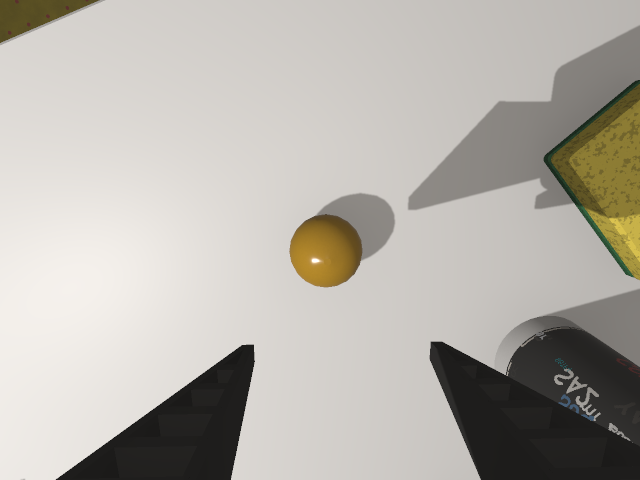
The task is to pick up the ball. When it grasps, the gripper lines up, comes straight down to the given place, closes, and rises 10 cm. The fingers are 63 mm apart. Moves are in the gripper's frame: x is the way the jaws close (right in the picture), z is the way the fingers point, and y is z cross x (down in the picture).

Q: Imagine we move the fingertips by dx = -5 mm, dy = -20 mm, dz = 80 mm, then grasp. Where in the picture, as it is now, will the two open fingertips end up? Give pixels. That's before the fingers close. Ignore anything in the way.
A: (265, 241) and (378, 240)

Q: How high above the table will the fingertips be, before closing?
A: 20 mm

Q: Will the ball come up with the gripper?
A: Yes.
